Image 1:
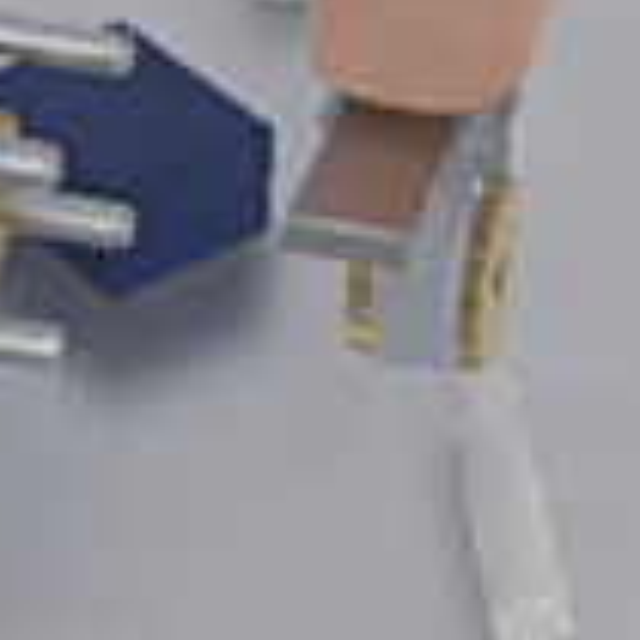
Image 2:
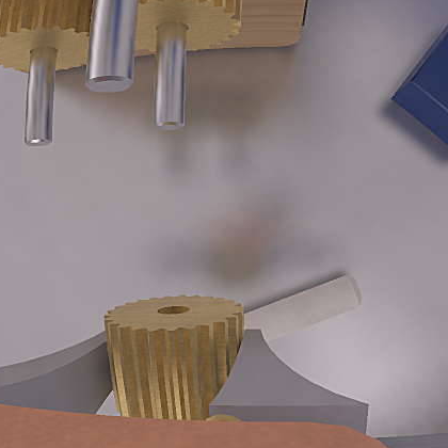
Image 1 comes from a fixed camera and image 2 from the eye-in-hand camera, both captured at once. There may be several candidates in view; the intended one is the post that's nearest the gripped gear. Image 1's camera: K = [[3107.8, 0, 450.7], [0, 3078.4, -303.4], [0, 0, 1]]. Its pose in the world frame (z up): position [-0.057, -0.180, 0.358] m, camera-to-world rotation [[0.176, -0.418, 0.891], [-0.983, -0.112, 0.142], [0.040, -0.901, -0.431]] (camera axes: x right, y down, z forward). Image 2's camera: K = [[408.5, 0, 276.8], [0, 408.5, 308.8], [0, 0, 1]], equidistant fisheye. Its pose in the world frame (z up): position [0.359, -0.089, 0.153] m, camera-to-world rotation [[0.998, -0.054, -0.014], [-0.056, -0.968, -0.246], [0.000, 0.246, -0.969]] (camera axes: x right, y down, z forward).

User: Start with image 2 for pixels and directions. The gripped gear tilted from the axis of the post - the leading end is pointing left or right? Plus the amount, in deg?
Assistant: 0°
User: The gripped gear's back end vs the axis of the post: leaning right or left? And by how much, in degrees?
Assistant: 0°
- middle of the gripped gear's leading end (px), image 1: (368, 252)
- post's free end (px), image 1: (128, 228)
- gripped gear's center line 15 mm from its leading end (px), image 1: (462, 269)
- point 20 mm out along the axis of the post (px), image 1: (249, 249)
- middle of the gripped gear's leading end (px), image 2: (173, 310)
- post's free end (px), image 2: (168, 127)
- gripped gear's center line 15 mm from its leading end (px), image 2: (178, 375)
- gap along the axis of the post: 39 mm
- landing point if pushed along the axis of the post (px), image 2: (168, 124)
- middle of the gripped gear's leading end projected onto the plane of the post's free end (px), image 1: (130, 211)
